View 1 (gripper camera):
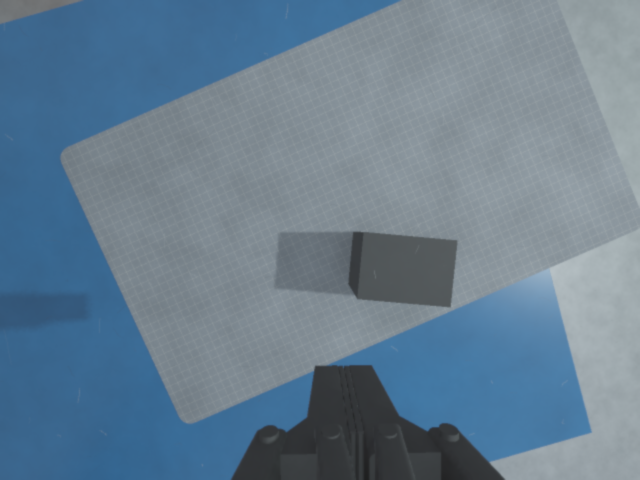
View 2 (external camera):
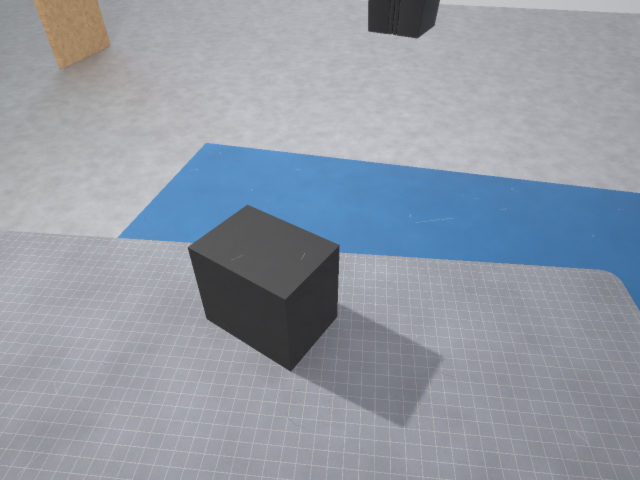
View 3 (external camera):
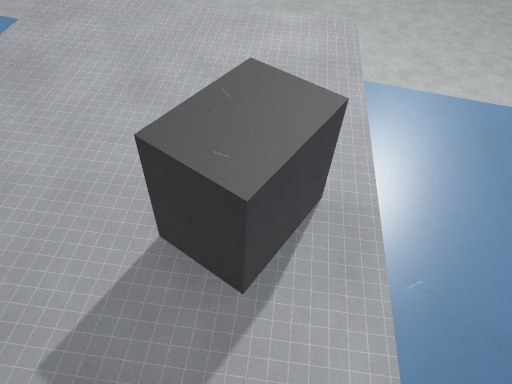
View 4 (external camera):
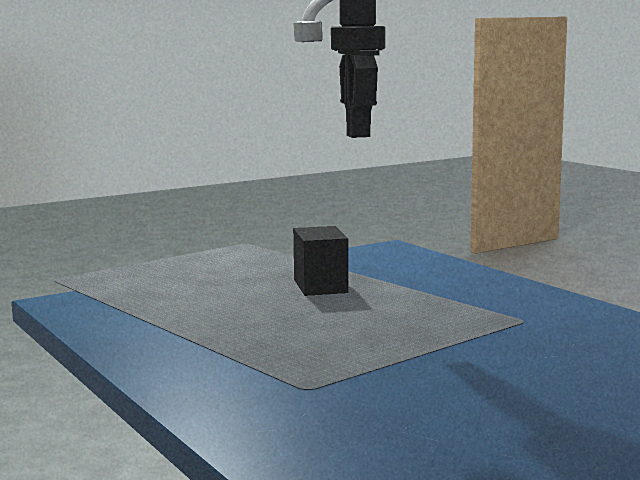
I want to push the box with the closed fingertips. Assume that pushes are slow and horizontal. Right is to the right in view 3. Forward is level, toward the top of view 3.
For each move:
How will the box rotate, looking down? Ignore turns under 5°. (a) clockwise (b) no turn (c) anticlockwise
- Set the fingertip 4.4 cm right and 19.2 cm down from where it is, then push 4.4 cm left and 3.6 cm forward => a
